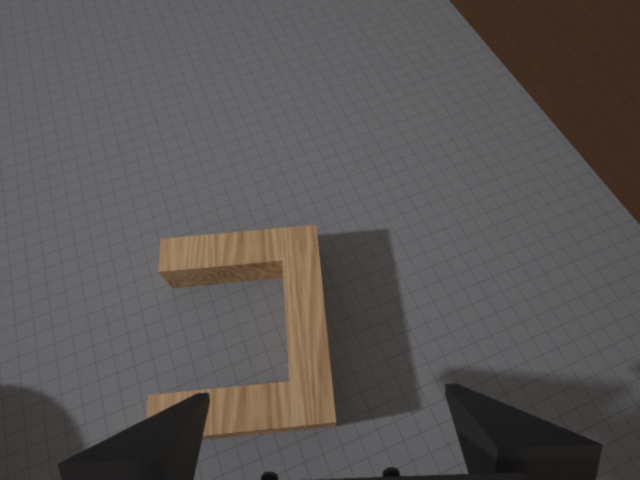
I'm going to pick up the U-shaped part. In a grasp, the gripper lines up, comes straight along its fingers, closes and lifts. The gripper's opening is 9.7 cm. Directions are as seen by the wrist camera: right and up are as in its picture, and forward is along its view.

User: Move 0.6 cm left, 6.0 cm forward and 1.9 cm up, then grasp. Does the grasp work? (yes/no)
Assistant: yes

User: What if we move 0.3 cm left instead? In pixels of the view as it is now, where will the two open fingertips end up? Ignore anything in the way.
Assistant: (201, 396) and (437, 388)

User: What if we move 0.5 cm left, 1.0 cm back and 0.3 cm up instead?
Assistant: (190, 398) and (439, 389)

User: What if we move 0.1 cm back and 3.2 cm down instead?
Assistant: (209, 475) and (445, 466)

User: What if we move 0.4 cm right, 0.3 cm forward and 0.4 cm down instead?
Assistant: (220, 403) and (452, 394)

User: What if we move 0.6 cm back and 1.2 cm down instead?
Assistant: (206, 432) and (449, 424)

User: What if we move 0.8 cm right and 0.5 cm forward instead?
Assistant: (230, 393) and (459, 384)

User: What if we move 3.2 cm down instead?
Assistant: (209, 473) and (445, 464)

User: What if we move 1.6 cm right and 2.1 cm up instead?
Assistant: (248, 345) and (484, 337)
